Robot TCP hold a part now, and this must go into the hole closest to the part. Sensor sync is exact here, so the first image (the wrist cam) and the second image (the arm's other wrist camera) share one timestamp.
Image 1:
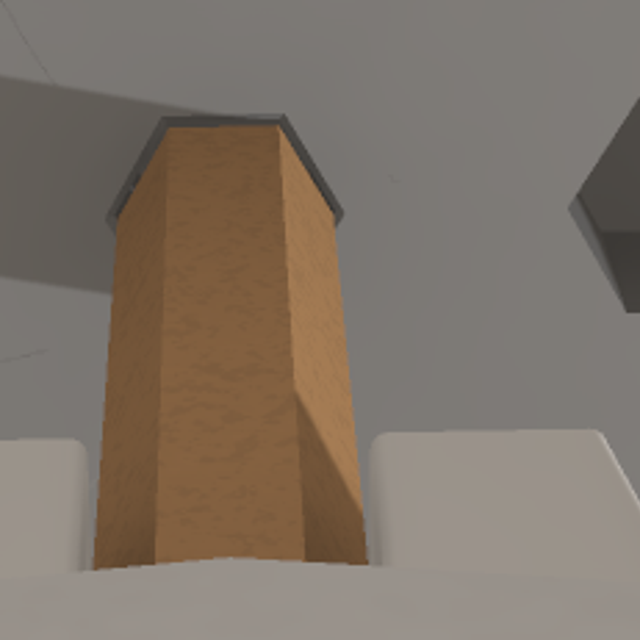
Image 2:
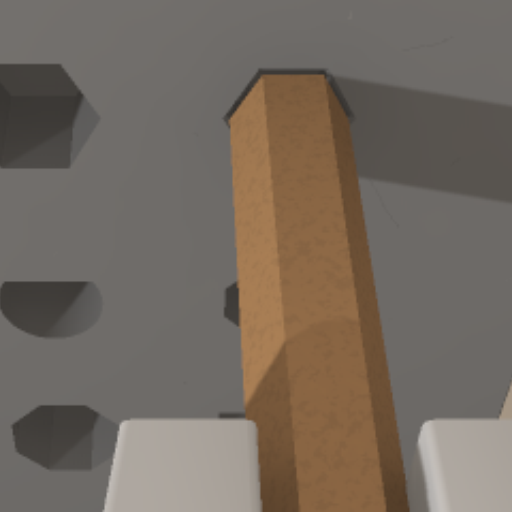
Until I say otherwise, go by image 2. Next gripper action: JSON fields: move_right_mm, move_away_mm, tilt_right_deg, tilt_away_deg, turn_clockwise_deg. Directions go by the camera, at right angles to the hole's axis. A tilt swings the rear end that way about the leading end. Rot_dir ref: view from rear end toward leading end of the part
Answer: {"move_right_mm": 0.0, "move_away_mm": 0.0, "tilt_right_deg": 0, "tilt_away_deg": 0, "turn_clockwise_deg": 0}

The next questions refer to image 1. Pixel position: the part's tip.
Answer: (225, 217)

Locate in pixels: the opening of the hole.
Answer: (224, 216)

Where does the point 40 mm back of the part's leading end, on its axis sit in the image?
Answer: (229, 534)

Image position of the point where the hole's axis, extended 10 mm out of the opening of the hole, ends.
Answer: (225, 282)

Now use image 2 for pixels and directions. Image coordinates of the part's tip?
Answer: (289, 119)

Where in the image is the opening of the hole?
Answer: (289, 118)

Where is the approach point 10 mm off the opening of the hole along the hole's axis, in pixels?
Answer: (296, 181)

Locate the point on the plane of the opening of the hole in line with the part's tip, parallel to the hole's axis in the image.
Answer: (288, 118)

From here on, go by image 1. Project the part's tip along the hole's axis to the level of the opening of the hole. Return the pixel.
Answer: (225, 216)
